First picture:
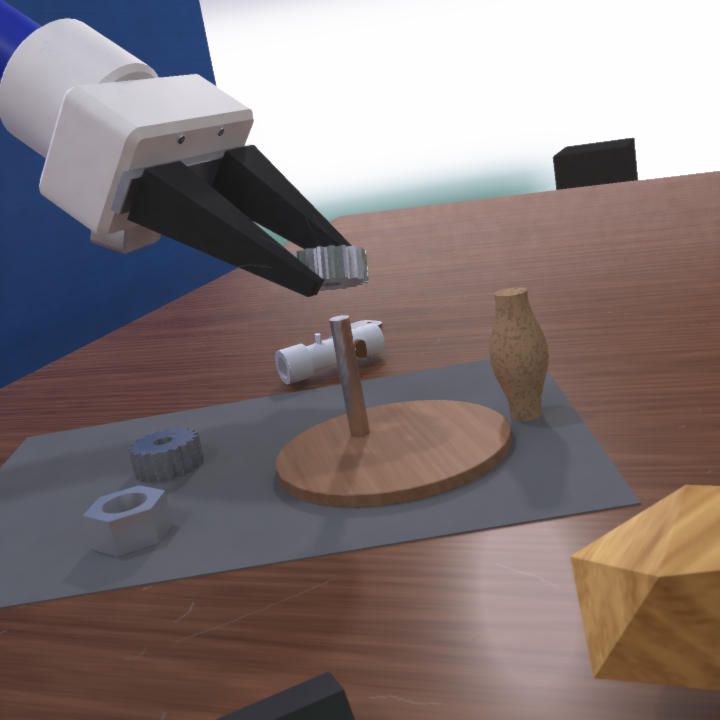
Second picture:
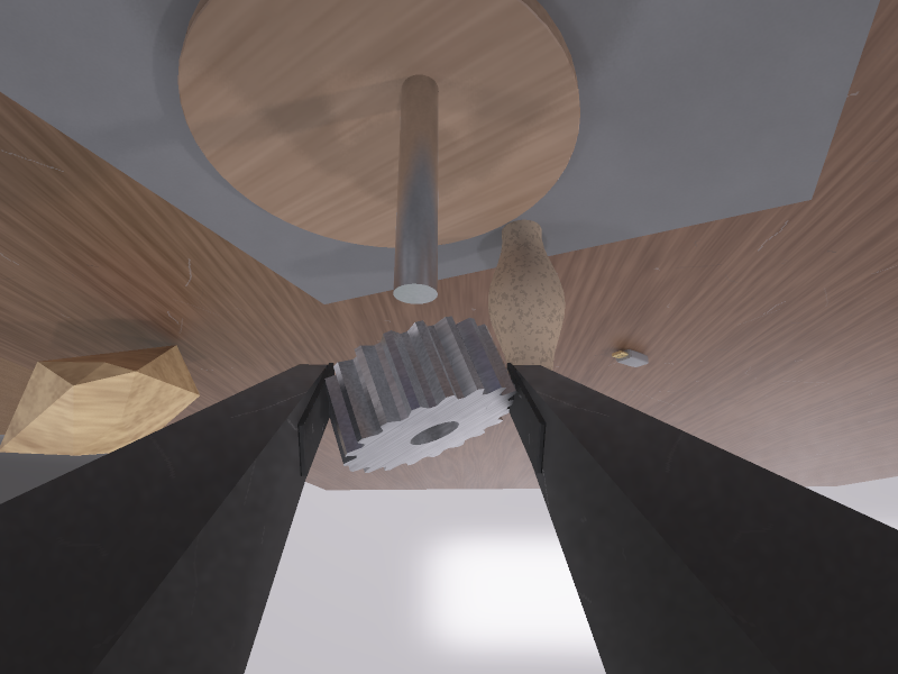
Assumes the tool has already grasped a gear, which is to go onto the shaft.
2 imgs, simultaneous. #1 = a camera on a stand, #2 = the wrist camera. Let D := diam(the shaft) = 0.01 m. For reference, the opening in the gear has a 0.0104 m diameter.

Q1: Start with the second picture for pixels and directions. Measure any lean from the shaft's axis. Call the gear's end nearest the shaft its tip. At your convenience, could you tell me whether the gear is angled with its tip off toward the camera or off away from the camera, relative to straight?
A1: Away
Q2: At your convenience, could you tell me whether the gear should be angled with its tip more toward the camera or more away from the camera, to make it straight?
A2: Toward
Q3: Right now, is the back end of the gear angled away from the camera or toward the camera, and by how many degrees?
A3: Toward the camera, 6 degrees
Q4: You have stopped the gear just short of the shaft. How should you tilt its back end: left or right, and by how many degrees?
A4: Left, 21°
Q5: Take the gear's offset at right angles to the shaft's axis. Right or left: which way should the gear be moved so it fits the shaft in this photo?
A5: right
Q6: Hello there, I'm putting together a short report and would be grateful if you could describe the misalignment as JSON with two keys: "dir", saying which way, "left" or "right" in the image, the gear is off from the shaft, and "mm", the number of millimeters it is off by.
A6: {"dir": "left", "mm": 1}
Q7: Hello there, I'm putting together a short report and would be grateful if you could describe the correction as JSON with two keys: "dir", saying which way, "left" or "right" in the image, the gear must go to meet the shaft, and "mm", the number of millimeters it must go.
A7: {"dir": "right", "mm": 1}
